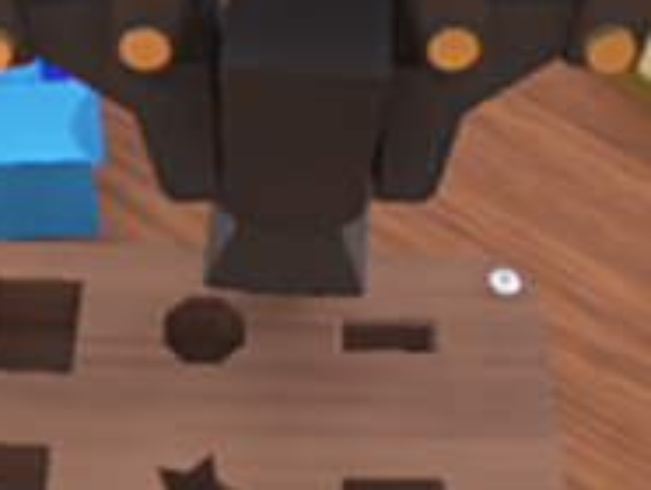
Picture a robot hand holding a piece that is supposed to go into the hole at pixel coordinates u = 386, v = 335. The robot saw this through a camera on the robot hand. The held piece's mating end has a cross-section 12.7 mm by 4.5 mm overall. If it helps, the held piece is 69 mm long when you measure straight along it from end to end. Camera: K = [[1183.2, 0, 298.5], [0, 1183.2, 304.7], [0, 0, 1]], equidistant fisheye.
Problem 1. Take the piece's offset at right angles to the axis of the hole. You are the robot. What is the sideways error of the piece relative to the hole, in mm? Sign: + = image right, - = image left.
-15 mm
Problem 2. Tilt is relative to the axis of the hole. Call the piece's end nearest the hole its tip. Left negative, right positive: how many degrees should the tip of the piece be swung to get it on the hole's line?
2°
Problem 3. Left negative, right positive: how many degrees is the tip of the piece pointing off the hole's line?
-2°
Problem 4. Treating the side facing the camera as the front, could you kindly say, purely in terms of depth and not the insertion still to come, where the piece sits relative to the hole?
Behind it
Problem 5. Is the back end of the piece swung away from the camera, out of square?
No
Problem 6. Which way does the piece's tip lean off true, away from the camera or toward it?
Away
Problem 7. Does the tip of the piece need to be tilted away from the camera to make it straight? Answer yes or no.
no
